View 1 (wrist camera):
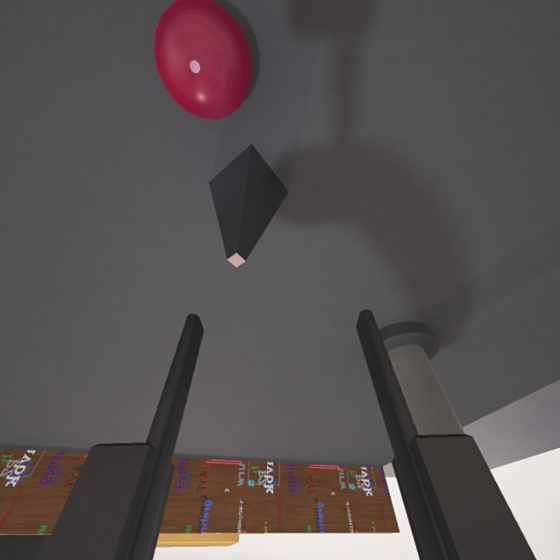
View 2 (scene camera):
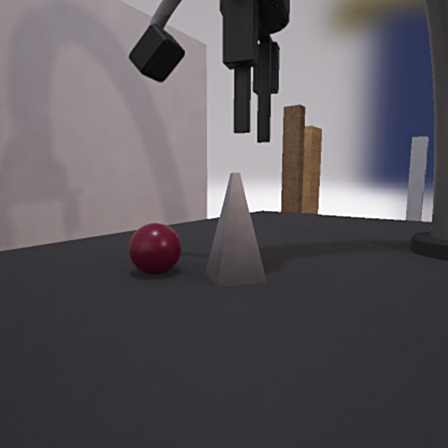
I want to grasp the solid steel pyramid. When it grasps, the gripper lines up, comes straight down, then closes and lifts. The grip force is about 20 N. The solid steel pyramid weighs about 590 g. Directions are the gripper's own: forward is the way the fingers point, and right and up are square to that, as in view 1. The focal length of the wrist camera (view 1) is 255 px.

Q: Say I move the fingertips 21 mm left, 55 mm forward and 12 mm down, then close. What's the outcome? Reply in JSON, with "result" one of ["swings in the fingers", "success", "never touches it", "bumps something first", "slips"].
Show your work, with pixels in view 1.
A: Open fingertips: (192, 268) and (300, 266)
Their height above the table: 73 mm
Way in: clear.
Between the pads: nothing. They close 5 mm to the side of it.
Answer: {"result": "never touches it"}
